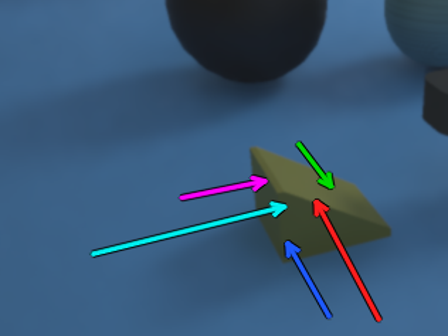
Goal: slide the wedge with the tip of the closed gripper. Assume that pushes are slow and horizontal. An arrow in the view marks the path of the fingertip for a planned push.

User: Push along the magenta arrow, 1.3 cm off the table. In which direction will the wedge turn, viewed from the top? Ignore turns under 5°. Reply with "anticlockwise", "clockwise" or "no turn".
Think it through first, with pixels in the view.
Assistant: The push goes from [181, 197] to [264, 181].
In the view, it goes mostly right.
The center of mass is at [307, 205]. Projected to the push's height, it's at [306, 194].
The push's line passes above the center of mass.
Pushing right, above the center of mass, turns it clockwise.
Answer: clockwise
